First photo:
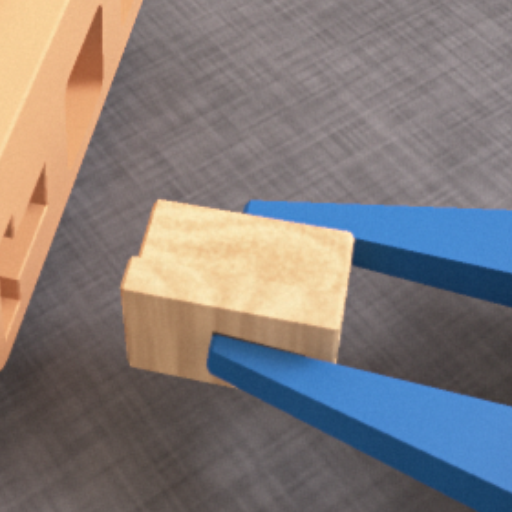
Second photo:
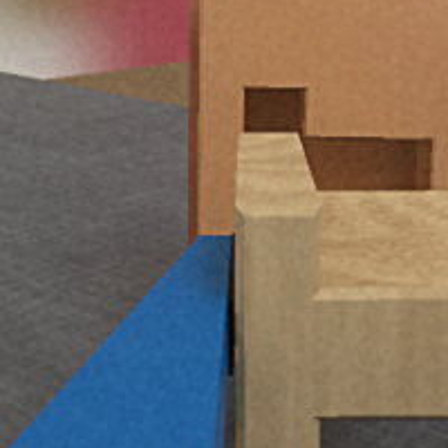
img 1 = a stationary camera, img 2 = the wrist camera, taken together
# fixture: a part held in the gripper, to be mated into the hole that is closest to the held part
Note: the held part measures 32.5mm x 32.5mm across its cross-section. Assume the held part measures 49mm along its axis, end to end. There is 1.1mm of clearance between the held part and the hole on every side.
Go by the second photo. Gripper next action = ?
Swing the part's tail end 2.8° away from the camera, pivoting on its leading end. Shift the part 1.2 mm right. Then guide it straight in.

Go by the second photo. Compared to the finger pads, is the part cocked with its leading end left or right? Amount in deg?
0.9° left
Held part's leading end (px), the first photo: [139, 270]
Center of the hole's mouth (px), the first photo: [24, 239]
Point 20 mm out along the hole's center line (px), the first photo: [103, 257]
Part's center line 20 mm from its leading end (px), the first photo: [222, 285]
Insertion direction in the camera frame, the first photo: [-0.97, -0.18, 0.19]
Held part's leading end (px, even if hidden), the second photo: [344, 236]
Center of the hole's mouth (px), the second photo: [336, 183]
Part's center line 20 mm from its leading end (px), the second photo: [359, 275]
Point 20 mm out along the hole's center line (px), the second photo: [346, 215]
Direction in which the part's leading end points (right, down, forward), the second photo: [-0.02, -0.13, 0.99]
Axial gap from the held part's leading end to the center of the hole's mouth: 29.5 mm
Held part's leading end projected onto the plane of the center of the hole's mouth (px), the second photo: [330, 185]
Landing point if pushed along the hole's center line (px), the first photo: [23, 244]
